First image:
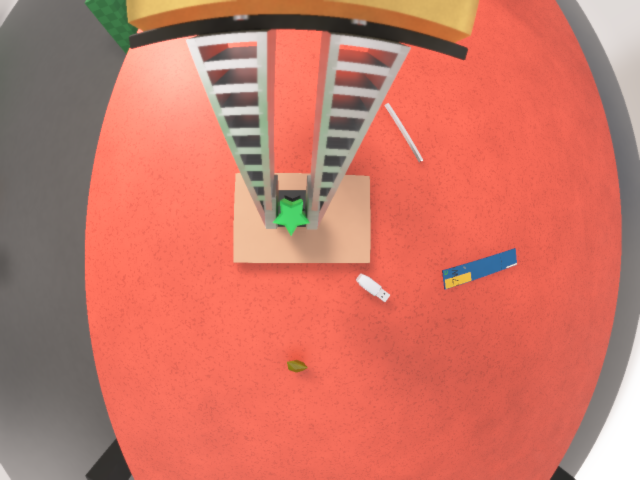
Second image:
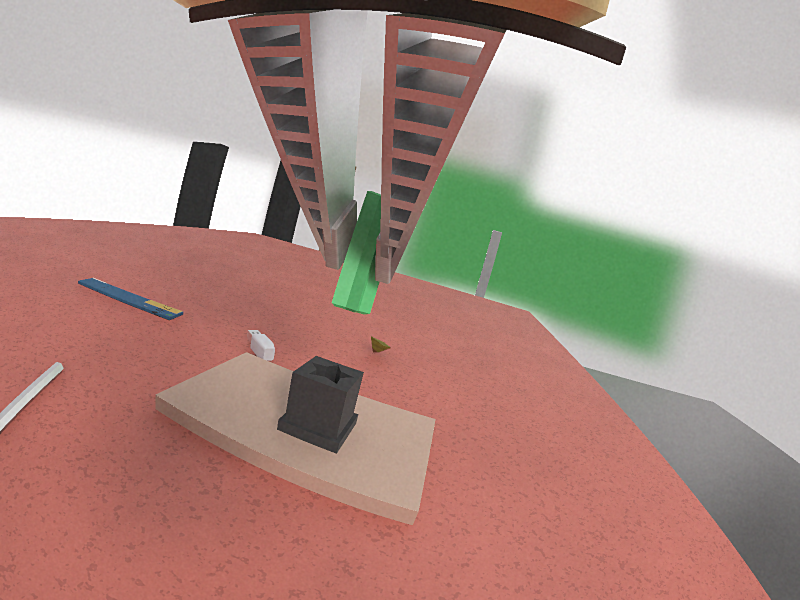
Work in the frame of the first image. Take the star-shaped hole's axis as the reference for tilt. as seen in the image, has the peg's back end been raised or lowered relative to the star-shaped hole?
it's been lowered.

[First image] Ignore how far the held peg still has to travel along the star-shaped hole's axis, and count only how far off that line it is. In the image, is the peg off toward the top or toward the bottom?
Bottom

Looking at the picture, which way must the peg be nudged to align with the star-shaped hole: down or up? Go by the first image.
Up
